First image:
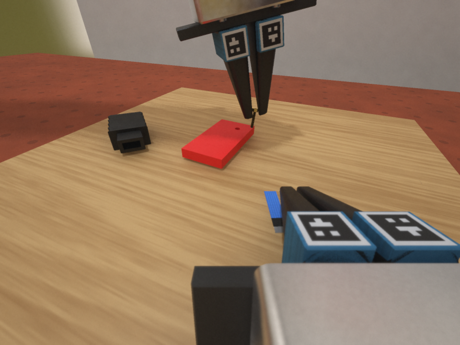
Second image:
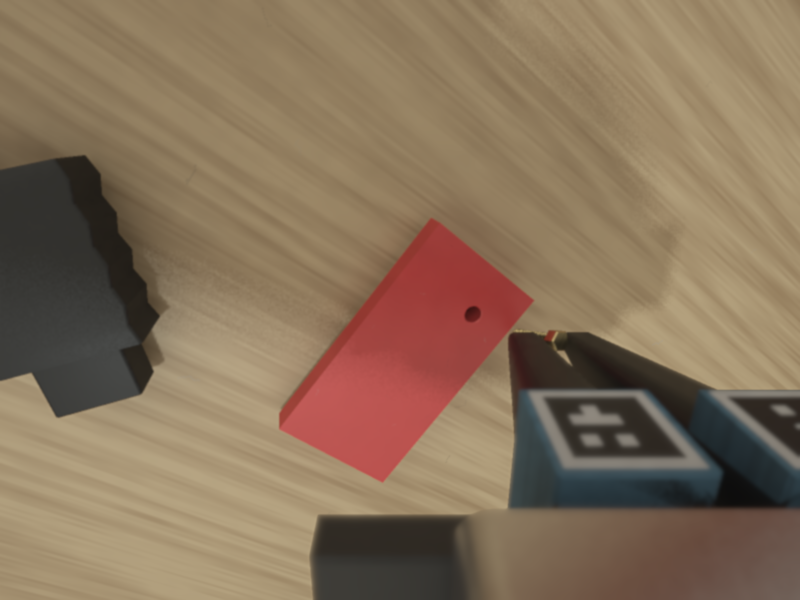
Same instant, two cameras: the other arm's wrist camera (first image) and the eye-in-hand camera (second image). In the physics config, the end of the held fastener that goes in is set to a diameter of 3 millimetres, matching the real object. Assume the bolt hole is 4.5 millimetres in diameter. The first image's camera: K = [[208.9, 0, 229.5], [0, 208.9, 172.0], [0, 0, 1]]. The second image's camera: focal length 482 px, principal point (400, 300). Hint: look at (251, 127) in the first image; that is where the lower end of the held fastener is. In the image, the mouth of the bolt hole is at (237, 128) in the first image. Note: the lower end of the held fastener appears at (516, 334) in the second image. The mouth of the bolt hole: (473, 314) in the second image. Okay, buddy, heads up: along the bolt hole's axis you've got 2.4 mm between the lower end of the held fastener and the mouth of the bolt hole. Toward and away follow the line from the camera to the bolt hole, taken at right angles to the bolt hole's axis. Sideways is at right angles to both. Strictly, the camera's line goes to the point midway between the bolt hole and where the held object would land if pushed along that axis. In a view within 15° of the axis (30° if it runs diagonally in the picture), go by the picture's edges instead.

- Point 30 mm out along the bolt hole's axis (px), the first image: (239, 94)
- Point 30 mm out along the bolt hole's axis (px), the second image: (527, 366)
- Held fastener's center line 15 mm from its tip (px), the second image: (556, 340)
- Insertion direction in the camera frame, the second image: [-0.22, -0.32, 0.92]
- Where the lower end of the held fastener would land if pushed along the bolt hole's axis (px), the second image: (512, 330)
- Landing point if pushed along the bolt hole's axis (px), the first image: (251, 130)

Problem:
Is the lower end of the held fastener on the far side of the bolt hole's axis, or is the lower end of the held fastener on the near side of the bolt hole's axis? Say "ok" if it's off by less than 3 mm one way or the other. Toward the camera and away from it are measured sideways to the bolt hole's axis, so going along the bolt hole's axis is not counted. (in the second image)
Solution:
Far side

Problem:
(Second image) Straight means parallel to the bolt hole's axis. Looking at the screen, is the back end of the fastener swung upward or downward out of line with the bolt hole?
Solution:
upward

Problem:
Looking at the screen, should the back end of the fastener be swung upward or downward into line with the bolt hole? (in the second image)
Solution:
downward

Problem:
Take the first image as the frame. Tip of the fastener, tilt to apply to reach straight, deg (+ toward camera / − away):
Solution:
-18.7°
